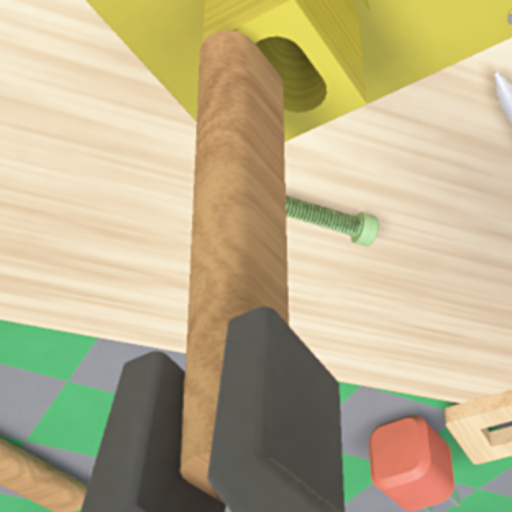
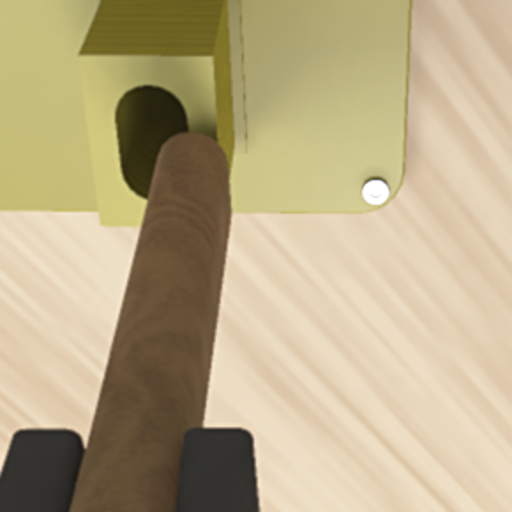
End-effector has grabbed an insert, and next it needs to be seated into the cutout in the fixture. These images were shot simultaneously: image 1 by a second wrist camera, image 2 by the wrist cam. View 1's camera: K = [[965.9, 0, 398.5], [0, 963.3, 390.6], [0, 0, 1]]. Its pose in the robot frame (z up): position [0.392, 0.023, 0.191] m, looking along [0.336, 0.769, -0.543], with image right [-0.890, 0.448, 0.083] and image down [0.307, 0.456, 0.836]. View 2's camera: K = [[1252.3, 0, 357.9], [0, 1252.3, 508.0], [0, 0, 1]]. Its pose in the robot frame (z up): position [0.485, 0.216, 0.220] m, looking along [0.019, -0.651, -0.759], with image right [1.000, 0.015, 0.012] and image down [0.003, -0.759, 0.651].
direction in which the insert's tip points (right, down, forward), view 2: [-0.01, -0.65, 0.76]
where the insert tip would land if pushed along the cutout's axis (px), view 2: (196, 185)

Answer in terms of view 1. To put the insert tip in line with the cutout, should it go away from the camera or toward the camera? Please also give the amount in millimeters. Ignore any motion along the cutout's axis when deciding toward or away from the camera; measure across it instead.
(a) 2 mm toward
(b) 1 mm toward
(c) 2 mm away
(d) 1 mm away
c

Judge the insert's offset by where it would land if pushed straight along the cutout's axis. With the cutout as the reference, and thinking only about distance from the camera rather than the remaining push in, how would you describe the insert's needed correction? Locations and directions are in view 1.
Further from the camera
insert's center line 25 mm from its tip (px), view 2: (180, 269)
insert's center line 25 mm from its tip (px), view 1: (241, 161)
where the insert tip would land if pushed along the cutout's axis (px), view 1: (242, 64)
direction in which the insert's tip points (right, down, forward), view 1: [-0.08, -0.84, 0.54]
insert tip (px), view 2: (195, 189)
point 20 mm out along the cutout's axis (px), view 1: (290, 146)
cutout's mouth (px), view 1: (287, 75)
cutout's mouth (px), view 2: (153, 145)

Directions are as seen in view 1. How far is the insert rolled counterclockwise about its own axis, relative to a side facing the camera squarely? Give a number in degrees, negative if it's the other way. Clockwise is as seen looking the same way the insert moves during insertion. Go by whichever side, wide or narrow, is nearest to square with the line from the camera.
35.7
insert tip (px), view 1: (242, 70)
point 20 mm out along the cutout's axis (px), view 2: (138, 205)
